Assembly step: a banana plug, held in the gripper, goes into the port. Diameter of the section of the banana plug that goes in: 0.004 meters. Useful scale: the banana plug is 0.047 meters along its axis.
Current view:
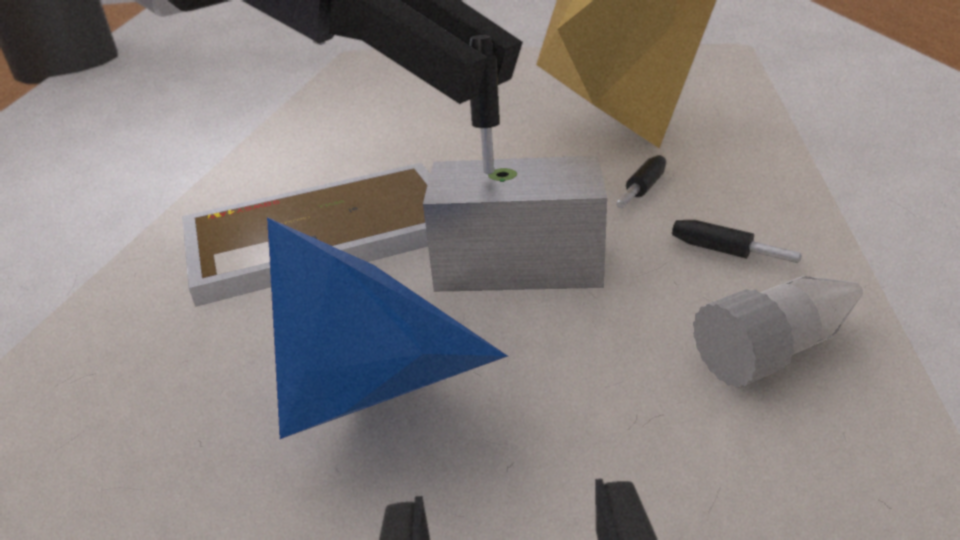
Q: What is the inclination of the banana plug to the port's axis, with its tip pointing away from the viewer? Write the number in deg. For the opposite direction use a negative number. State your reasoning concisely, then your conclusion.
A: If it were straight, the banana plug would be seen about 65° from end-on
It's seen about 69° from end-on
Its tail end leans 69 - 65 = 4° away from the viewer, so its tip points toward the viewer
So: -4
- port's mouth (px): (502, 174)
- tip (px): (489, 172)
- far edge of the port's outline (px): (502, 171)
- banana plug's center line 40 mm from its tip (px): (481, 59)
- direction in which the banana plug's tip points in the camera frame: [0.07, 0.87, 0.49]
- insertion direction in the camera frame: [0.06, 0.84, 0.55]
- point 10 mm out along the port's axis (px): (501, 148)
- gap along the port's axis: 2.2 mm
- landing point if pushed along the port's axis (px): (489, 178)
